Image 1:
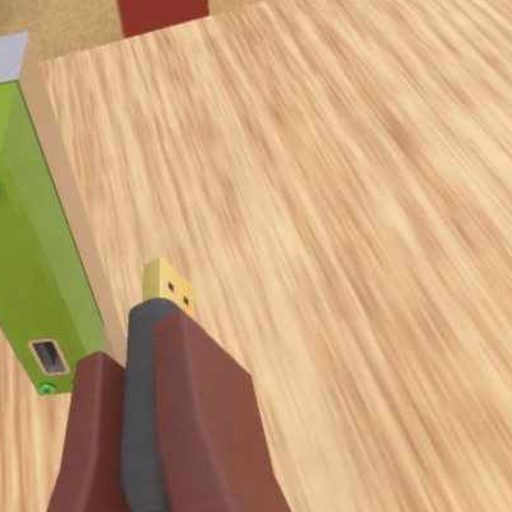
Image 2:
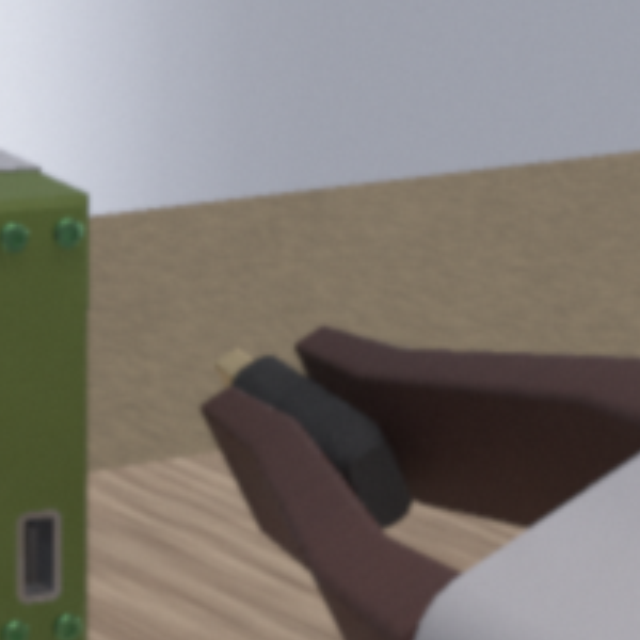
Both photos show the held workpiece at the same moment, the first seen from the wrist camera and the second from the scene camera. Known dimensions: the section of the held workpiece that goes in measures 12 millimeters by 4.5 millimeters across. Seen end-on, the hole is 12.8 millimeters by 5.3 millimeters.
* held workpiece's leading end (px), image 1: x=169, y=276
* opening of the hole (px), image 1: x=49, y=357
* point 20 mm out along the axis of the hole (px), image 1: x=41, y=427
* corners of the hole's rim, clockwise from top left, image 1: x=31, y=343, x=52, y=340, x=66, y=371, x=47, y=373
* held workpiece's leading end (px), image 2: x=239, y=386
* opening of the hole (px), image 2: x=39, y=556
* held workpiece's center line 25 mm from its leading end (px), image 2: x=305, y=433
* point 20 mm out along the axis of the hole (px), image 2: x=87, y=593
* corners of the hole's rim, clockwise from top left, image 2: x=23, y=519, x=54, y=515, x=54, y=593, x=23, y=597
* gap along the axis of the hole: 2 mm
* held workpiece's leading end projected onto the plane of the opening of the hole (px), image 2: x=234, y=383
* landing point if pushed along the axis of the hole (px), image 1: x=169, y=269
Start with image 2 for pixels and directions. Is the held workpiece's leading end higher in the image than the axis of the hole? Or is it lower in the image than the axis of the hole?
higher
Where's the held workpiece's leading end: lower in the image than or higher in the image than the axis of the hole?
higher
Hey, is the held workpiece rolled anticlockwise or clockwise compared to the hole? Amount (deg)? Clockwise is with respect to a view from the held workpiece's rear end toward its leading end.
27.3° anticlockwise
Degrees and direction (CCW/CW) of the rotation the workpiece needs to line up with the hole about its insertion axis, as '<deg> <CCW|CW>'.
27.3 CW
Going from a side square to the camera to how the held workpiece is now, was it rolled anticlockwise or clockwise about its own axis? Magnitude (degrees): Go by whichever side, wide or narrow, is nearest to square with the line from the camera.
25.5° clockwise
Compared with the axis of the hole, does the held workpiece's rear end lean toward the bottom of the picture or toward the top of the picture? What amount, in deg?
3.0° down
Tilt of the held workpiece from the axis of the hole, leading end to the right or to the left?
right
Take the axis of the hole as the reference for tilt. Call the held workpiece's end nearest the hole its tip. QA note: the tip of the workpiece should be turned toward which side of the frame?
Left
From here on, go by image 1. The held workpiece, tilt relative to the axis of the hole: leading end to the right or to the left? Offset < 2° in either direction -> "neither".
neither
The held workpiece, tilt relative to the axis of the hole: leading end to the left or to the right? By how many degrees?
1.3° right
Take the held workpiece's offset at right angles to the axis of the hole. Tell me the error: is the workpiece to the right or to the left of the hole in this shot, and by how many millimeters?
To the right, 26 millimeters
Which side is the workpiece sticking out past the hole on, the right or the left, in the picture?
right
